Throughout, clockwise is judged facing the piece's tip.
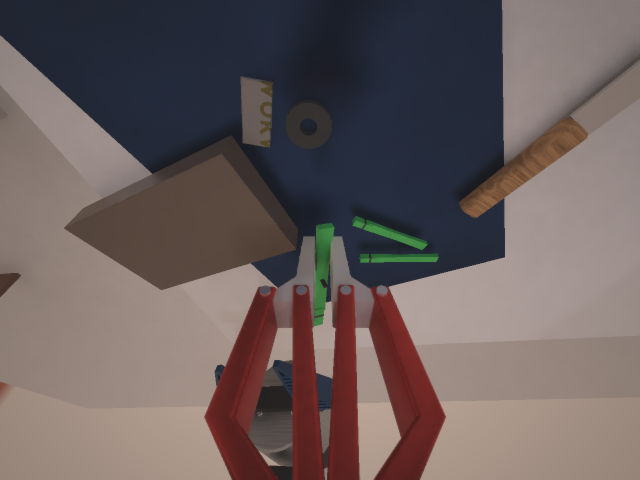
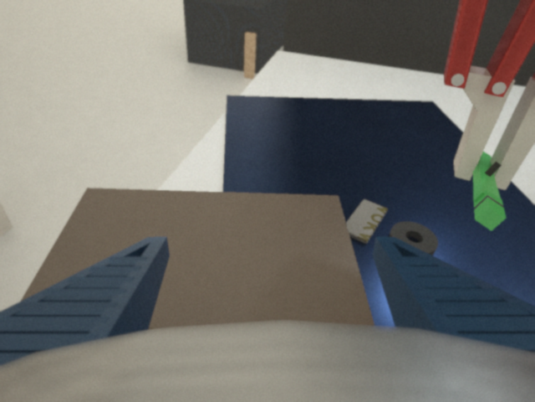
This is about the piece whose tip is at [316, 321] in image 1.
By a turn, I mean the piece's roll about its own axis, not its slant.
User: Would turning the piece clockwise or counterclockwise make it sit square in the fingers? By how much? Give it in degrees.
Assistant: counterclockwise, 20°
